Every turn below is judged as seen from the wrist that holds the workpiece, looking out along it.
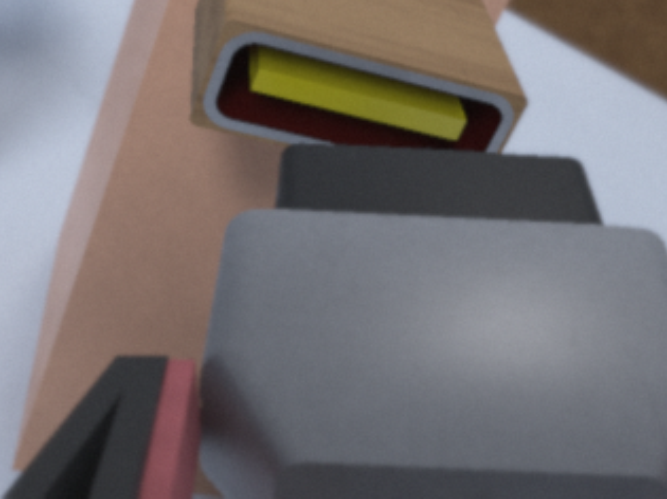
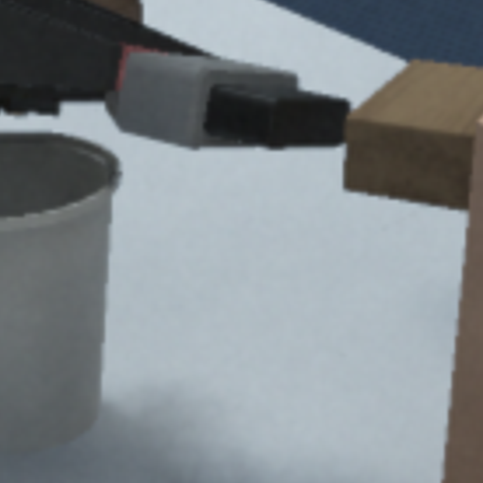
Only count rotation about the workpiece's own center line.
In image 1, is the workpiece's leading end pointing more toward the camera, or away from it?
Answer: Away
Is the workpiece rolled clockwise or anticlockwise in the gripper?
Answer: Clockwise
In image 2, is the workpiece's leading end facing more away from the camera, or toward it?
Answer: Toward
